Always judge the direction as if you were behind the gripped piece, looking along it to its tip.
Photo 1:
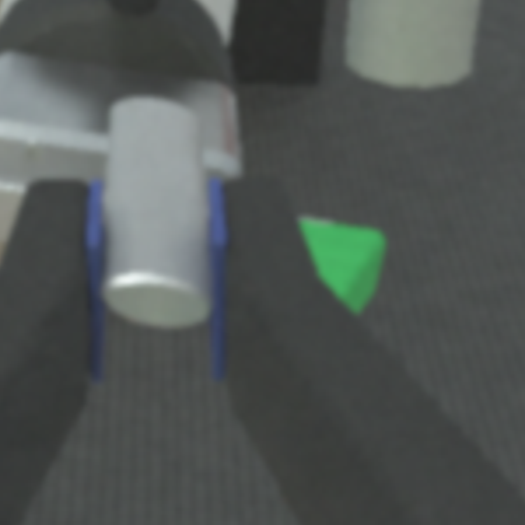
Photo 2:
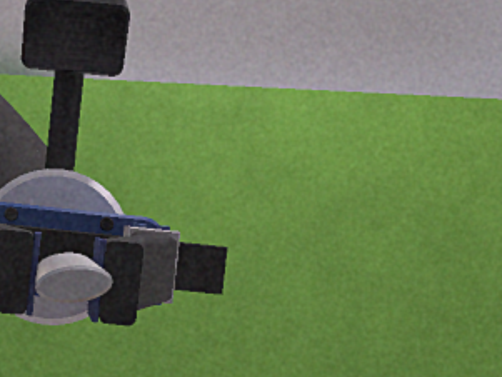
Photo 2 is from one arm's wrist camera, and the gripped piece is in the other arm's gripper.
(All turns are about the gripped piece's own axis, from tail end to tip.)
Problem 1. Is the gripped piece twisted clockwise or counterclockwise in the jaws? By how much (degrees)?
Clockwise, 11°
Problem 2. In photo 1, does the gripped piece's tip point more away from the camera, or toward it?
Away
